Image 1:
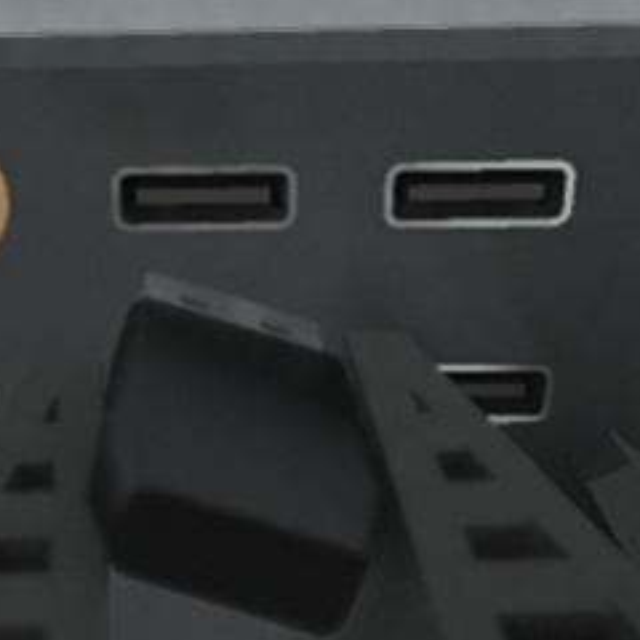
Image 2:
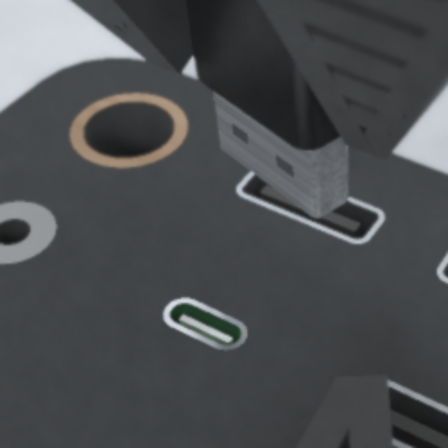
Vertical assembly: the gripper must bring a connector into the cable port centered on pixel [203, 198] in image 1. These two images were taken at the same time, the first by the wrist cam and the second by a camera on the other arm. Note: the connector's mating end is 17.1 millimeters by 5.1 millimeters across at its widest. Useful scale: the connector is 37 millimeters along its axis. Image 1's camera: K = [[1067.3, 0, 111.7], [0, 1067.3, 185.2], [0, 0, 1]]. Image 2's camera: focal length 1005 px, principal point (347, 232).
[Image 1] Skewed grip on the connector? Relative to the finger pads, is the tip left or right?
right
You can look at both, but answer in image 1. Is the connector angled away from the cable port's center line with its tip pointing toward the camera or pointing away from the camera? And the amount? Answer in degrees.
away, 1°
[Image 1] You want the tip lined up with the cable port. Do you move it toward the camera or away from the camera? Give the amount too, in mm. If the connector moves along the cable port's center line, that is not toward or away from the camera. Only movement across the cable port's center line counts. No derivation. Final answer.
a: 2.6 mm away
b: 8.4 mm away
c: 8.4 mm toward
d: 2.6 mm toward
c
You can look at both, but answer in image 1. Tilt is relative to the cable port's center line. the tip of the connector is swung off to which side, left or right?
right
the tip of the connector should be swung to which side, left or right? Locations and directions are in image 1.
left
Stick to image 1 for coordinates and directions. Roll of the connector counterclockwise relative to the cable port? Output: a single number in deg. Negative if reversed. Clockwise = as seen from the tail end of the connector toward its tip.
-18
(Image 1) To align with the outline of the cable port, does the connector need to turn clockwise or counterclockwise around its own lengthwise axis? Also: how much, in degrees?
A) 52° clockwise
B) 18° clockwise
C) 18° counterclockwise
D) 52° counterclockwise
C
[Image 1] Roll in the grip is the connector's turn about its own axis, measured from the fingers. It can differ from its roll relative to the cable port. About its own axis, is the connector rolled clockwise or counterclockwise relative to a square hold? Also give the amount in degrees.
clockwise, 18°
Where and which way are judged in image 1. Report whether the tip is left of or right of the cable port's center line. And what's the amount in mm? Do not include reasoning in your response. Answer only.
right, 0.1 mm
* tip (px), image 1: (225, 319)
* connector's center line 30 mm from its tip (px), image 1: (233, 498)
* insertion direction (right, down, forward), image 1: [0.03, -0.29, 0.96]
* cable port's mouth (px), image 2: (309, 203)
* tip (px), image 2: (282, 173)
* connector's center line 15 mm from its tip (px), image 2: (274, 58)
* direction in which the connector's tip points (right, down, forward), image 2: [0.01, 0.72, 0.69]
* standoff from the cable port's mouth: 12.0 mm
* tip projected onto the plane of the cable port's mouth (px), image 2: (284, 248)
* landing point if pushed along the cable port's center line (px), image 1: (217, 272)
